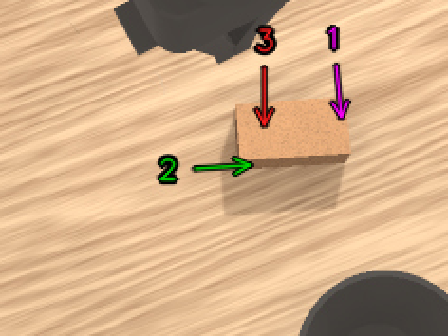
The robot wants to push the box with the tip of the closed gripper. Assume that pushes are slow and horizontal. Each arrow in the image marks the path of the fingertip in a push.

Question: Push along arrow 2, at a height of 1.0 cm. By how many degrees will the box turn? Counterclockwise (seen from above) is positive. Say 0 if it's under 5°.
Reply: 16
